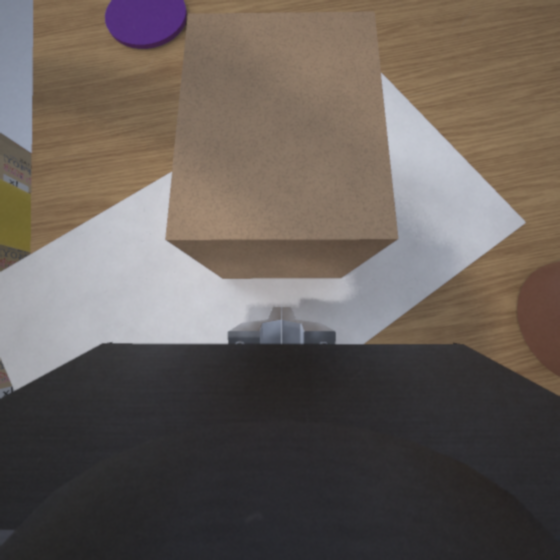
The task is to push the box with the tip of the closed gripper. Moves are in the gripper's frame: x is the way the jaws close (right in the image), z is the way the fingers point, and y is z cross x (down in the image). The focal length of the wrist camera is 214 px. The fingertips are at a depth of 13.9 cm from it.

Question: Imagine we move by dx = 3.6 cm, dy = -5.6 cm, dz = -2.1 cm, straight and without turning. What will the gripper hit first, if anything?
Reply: The box

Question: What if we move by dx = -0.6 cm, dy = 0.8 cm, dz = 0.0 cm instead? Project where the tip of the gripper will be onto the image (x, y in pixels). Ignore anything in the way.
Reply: (273, 336)

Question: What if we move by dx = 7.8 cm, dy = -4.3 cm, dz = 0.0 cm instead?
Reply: (408, 257)

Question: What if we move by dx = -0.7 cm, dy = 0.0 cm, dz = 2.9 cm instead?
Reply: (273, 311)
